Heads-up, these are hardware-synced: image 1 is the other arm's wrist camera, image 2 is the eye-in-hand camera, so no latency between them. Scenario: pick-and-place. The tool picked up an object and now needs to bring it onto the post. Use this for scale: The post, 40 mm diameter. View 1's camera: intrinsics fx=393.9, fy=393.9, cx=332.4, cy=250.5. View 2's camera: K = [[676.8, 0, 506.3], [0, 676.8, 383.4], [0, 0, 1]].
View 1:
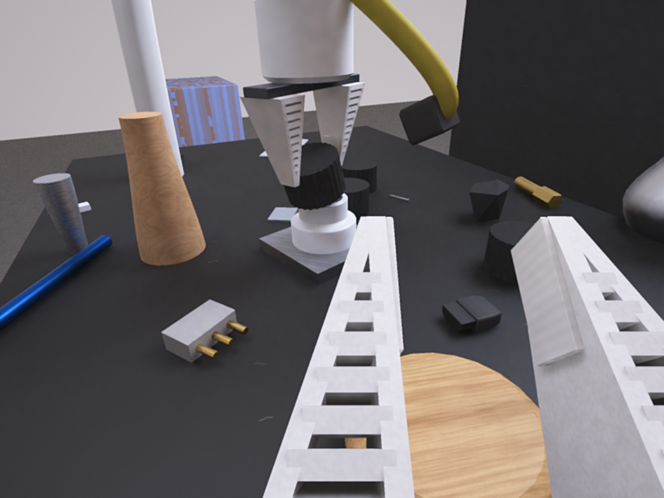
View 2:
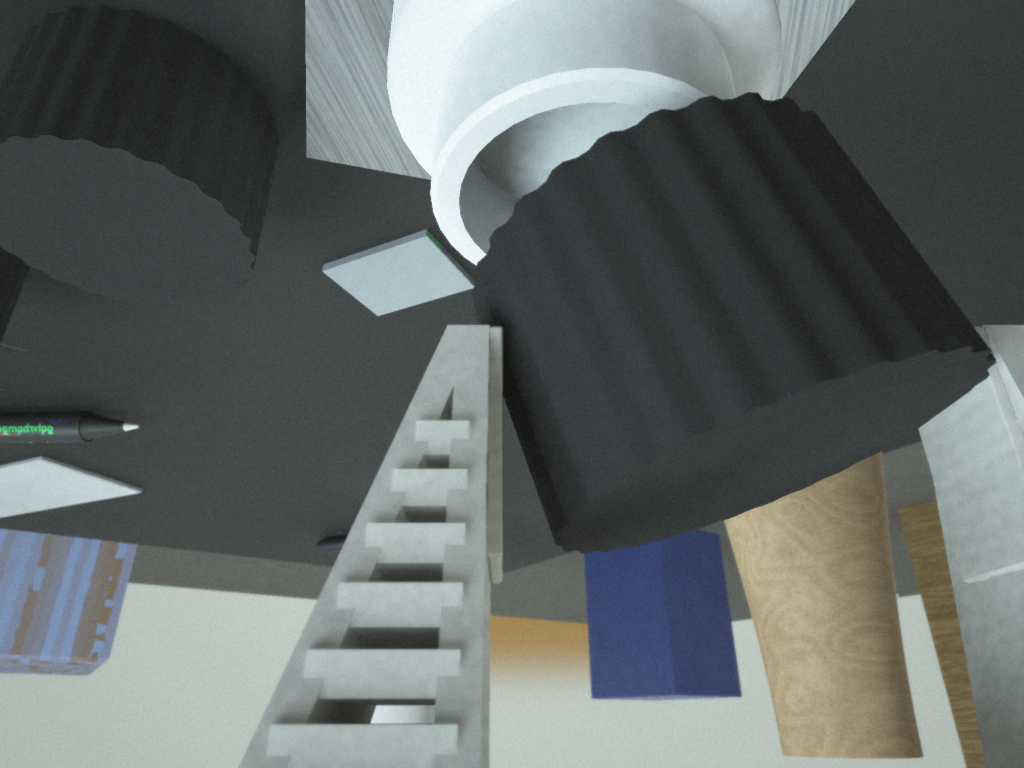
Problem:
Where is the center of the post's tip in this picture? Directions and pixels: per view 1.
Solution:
(322, 197)

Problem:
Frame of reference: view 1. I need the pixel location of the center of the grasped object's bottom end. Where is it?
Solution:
(316, 191)

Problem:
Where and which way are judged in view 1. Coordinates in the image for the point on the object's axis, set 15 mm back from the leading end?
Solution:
(312, 175)

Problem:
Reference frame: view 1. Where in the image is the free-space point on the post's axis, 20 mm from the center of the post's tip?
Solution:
(321, 173)

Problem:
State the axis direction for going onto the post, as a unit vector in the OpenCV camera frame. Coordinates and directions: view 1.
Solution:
[0.03, 0.88, 0.48]

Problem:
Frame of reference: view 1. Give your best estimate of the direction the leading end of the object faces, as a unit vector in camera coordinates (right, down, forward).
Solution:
[0.20, 0.71, 0.67]

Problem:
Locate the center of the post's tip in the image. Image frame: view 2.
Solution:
(586, 206)

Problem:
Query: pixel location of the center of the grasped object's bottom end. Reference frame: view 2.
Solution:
(649, 252)

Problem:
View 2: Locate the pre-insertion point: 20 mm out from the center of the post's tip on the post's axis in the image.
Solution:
(596, 342)

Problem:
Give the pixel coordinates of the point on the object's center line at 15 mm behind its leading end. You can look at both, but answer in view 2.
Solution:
(701, 353)

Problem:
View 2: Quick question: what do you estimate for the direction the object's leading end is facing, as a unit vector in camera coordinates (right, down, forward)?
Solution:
[-0.31, -0.85, 0.43]

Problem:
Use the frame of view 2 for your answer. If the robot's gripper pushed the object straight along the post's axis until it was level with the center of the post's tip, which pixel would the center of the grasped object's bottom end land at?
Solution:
(644, 207)

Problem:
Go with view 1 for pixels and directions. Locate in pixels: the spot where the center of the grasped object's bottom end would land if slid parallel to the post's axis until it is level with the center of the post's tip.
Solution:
(317, 200)

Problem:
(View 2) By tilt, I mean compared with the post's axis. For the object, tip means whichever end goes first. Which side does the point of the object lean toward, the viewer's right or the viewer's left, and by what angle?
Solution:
The viewer's left, 17°

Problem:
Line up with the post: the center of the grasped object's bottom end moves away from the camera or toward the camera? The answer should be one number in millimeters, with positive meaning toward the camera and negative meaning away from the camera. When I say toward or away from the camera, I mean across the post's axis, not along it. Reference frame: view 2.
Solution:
1.5

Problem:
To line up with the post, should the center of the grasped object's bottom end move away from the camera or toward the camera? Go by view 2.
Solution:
toward

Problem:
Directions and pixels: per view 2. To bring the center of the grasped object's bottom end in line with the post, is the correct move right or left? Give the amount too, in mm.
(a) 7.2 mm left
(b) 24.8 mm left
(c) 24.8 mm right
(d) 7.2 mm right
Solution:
a

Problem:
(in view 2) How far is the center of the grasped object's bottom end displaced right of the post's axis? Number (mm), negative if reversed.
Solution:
7.2

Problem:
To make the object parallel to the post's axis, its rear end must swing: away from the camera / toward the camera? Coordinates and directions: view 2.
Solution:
toward

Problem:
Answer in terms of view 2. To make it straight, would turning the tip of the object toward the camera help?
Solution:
No

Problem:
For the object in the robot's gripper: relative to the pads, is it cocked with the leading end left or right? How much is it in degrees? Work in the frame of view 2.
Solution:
18 degrees left
